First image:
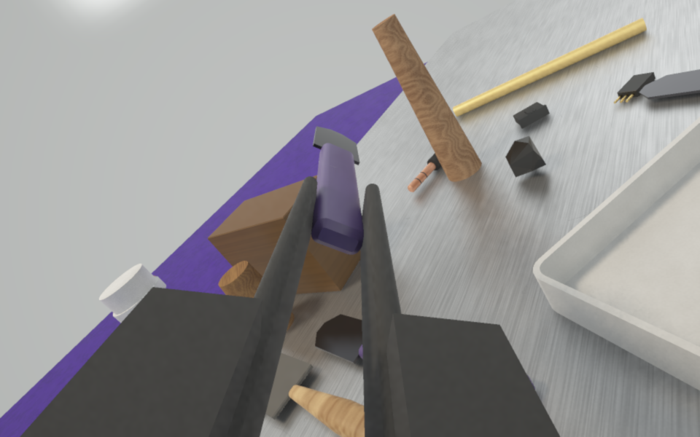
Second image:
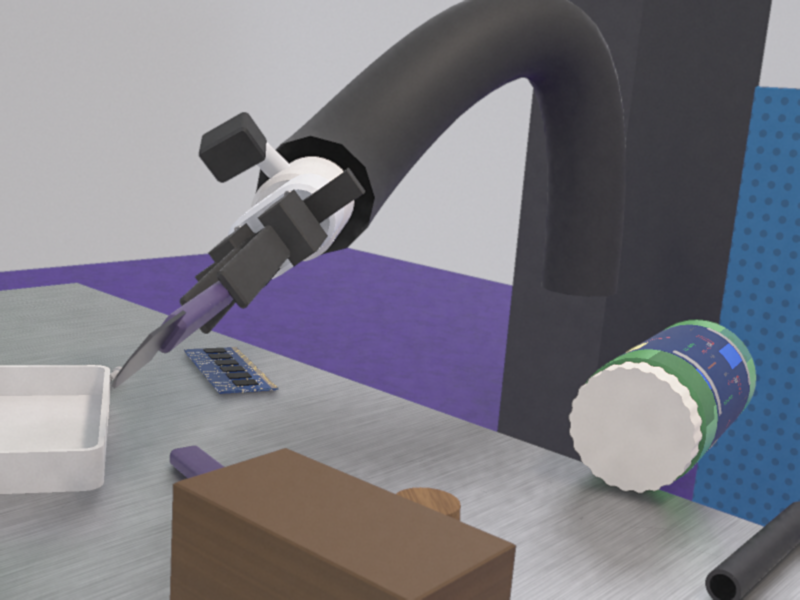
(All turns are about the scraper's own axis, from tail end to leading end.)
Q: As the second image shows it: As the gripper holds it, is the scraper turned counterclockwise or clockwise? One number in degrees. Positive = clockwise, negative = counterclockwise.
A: -17.5
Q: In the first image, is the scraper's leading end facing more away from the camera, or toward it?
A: away
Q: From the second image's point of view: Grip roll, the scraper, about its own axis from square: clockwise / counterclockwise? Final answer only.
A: counterclockwise
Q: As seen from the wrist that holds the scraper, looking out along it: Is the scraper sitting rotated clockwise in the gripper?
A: yes
